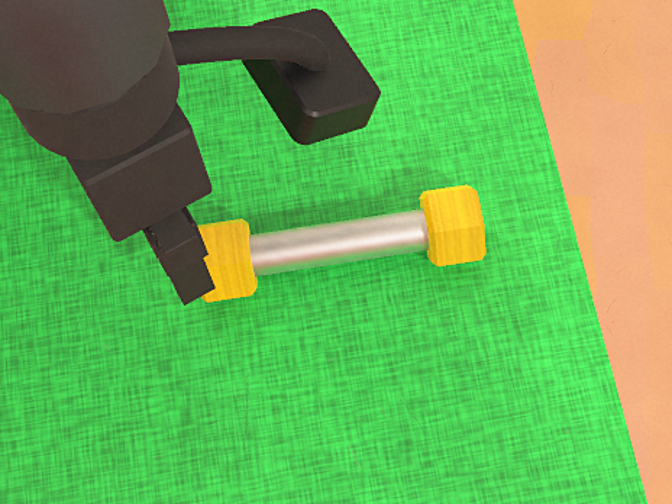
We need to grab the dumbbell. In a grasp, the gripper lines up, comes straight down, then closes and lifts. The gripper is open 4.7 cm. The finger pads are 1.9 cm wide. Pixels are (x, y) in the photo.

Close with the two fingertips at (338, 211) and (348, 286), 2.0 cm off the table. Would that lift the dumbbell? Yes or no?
Yes
